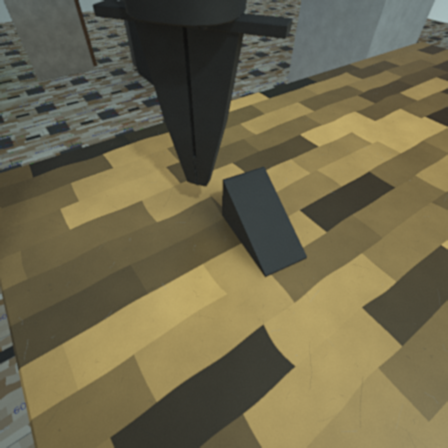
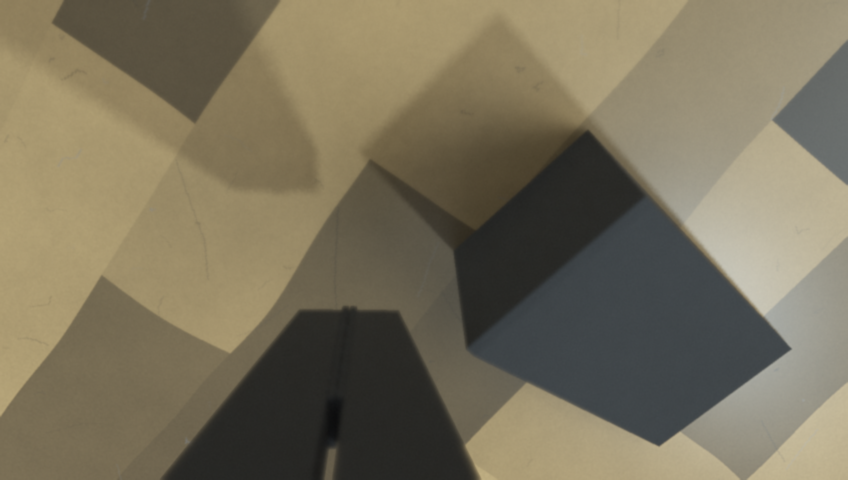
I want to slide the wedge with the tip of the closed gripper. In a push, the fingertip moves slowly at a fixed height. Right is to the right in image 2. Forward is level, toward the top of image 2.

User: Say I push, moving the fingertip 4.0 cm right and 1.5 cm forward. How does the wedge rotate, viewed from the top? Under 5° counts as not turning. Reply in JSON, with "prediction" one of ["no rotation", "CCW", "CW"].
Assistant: {"prediction": "CW"}

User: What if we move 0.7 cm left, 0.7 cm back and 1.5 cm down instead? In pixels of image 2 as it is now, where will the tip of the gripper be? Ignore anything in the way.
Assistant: (324, 321)

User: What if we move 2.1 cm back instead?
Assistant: (354, 421)
